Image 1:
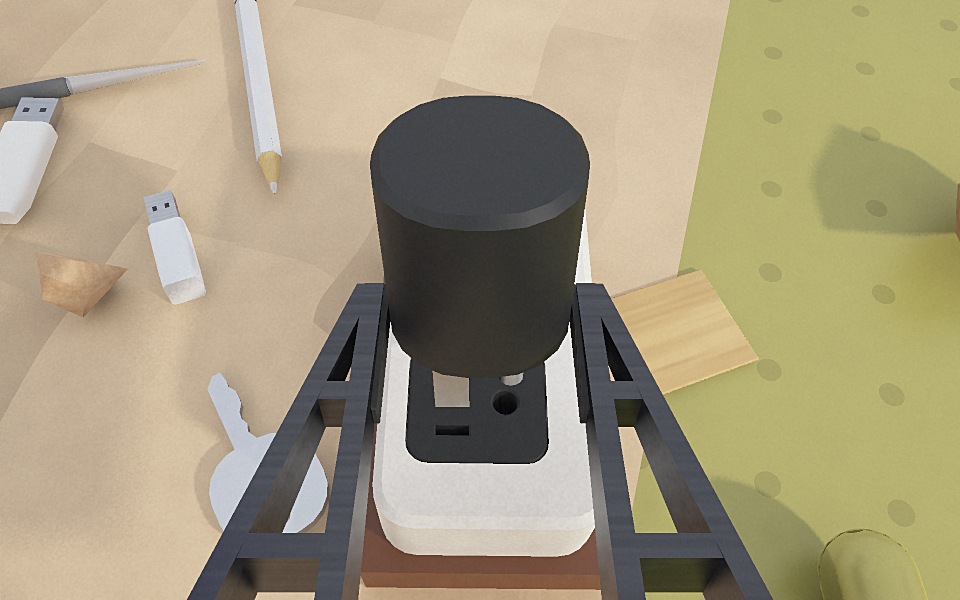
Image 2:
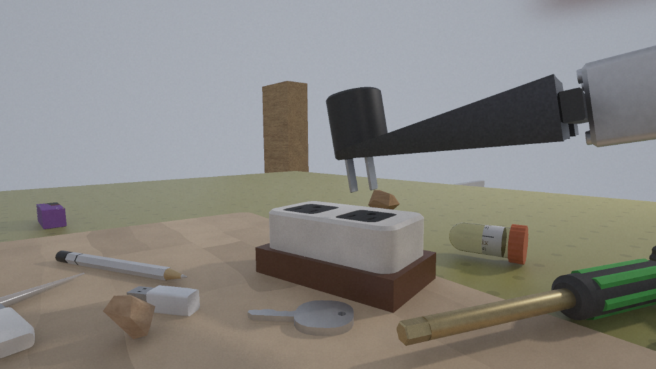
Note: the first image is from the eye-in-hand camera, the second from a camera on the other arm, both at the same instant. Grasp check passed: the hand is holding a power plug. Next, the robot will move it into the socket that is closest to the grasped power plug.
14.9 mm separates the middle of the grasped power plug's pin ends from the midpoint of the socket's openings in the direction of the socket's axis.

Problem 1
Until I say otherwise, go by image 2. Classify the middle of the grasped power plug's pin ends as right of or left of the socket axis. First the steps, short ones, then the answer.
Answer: Leading end at (368, 189), socket at (366, 215)
Gap along the axis ≈ 14.9 mm
Pushed straight in, it lands at (368, 215)
Its miss has a component of 2.3 px right
Scale that way ≈ 1.78 px/mm
Offset = 2.3 / 1.78 = 1.3 mm
=> right
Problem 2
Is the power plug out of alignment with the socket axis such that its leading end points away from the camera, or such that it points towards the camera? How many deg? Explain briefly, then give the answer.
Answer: If it were straight, the power plug would be seen about 83° from end-on
It's seen about 86° from end-on
Its top leans 86 - 83 = 3° away from the camera, so its leading end points towards the camera
=> towards, 3°
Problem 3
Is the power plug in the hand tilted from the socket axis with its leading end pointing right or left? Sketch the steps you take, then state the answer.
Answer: Leading end at (368, 189)
50 mm back along its center line: (354, 100)
If it were straight, that would be at (369, 98)
The difference has a component of 15.0 px left
At about 1.83 px/mm, that's 15.0 / 1.83 = 8.2 mm
Its top leans asin(8.2 / 50) = 9° that way, so its leading end points right
=> right
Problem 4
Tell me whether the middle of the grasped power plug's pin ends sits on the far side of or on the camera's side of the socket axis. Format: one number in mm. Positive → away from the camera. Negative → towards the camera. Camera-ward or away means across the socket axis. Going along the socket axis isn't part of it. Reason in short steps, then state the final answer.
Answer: Image 2: leading end at (368, 189), socket at (366, 215)
Image 1: leading end at (479, 376), socket at (477, 401)
Let g be the gap along the axis, d the offset away from image 2's camera, and s the offset to the right in image 2
s ≈ 1.3 mm
In image 2 it looks 14.5 mm out along the axis: 0.98 g + 0.2 d = 14.5
In image 1 it looks 0.1 mm across the axis (right is positive): 0.82 d + 0.57 s = 0.1
Solving: g = 15.0 mm, d = -0.8 mm
=> -0.8
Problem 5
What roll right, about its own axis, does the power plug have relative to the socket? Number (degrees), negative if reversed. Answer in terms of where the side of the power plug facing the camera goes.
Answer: 0
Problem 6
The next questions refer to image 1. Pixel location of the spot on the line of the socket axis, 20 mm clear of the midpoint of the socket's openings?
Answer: (480, 357)
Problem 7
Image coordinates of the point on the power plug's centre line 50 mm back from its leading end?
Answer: (479, 171)
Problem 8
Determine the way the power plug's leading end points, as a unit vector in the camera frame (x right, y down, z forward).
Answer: [0.00, 0.66, 0.75]
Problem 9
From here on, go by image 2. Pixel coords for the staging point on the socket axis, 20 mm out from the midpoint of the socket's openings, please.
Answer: (366, 180)
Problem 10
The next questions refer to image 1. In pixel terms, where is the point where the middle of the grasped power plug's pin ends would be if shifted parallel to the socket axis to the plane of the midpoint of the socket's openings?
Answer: (477, 408)
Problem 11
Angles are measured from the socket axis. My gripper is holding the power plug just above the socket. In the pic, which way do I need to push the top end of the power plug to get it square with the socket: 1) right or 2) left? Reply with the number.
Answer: 1
